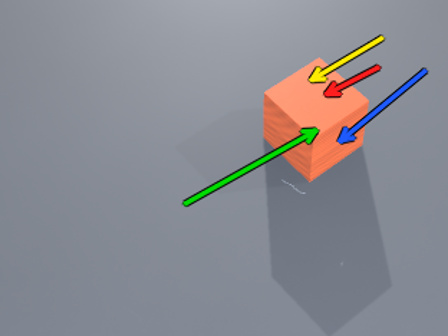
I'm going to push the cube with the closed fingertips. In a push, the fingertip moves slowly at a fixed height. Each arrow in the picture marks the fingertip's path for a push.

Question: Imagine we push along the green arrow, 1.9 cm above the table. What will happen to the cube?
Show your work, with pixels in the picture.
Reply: The push goes from [185, 203] to [315, 130].
In the picture, it goes mostly right.
The center of mass is at [314, 119]. Projected to the push's height, it's at [315, 108].
The push's line passes below the center of mass.
Pushing right, below the center of mass, turns it counterclockwise.
Answer: It slides, and turns counterclockwise by about 20° (seen from above).
